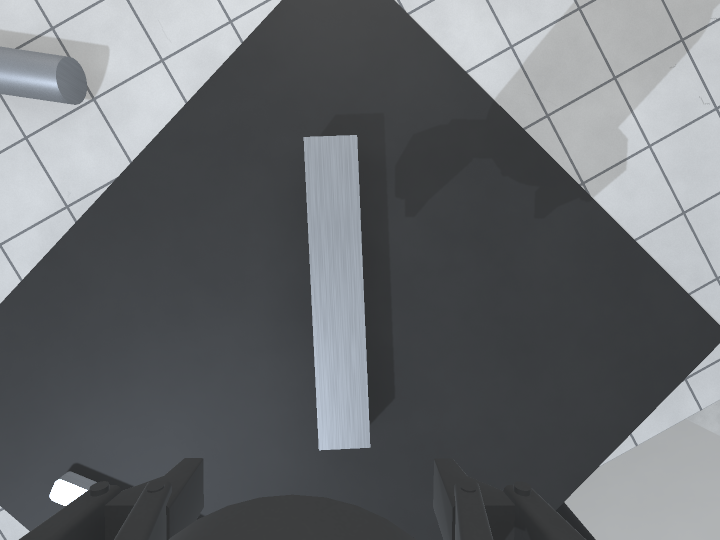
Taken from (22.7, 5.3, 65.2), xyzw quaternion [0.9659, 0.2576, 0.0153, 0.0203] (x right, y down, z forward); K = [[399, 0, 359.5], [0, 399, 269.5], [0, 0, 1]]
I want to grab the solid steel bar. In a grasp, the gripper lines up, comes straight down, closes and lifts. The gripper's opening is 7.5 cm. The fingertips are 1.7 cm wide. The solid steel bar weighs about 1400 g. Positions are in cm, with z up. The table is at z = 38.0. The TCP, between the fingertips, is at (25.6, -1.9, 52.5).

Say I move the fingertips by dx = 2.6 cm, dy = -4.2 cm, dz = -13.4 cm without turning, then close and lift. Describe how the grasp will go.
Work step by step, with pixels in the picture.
Open fingertips: (282, 438) and (394, 438)
Their height above the table: 1.1 cm
Way in: clear.
The fingers overlap it by 1.9 cm from their tips.
Width at the pads: 3.2 cm
Once gripped, the pads press on it head-on.
Weight: about 1400 g
Center of mass: (338, 292), 9.4 cm horizontally from the middle of where it's gripped
That's more twist than the pads can resist.
Answer: It swings in the fingers, since they grip too far from its center of mass.
